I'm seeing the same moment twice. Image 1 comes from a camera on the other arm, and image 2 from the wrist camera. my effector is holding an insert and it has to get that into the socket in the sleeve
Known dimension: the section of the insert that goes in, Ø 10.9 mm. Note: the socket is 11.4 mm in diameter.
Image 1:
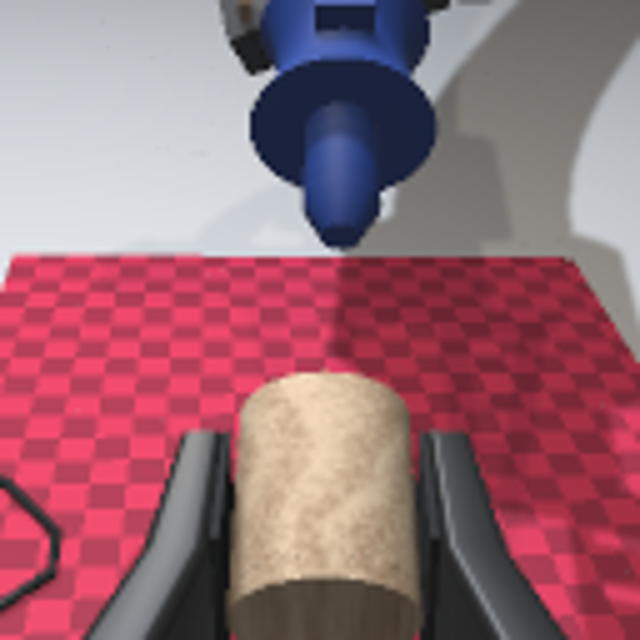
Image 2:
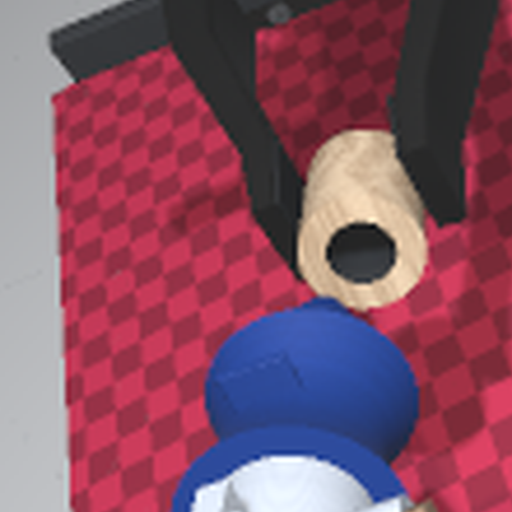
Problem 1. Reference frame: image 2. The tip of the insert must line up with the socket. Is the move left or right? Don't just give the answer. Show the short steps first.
Tip at (325, 311), socket at (361, 253)
Gap along the axis ≈ 24.2 mm
Pushed straight in, it lands at (333, 226)
Its miss has a component of 30.0 px left
Scale that way ≈ 6.32 px/mm
Offset = 30.0 / 6.32 = 4.7 mm
Final answer: Right
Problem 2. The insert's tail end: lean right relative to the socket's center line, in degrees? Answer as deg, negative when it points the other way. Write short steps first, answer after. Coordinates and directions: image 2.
Tip at (325, 311)
30 mm back along its center line: (304, 448)
If it were straight, that would be at (311, 447)
The difference has a component of 6.5 px left
At about 8.27 px/mm, that's 6.5 / 8.27 = 0.8 mm
Its tail end leans asin(0.8 / 30) = 2° that way, so its tip points right
Final answer: -2
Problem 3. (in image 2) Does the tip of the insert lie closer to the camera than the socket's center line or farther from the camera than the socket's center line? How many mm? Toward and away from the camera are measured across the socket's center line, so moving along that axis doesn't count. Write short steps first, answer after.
Image 2: tip at (325, 311), socket at (361, 253)
Image 1: tip at (340, 237), socket at (324, 422)
Let g be the gap along the axis, d the offset away from image 2's camera, and s the offset to the right in image 2
s ≈ -4.7 mm
In image 2 it looks 8.4 mm out along the axis: 0.51 g + 0.86 d + 0.02 s = 8.4
In image 1 it looks 23.6 mm out along the axis: 0.84 g - 0.48 d - 0.26 s = 23.6
Solving: g = 24.1 mm, d = -4.4 mm
Final answer: 4.4 mm closer
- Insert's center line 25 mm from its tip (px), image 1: (343, 111)
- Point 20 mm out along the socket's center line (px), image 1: (324, 291)
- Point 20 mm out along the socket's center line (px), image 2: (357, 323)
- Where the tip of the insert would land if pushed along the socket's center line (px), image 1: (342, 392)
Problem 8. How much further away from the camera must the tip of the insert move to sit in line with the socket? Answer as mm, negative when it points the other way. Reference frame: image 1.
+6.1
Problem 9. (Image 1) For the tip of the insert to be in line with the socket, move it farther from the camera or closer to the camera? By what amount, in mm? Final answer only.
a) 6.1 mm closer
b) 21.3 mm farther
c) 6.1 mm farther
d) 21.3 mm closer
c
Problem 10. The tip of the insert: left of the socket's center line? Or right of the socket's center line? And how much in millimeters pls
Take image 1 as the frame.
2.2 mm right
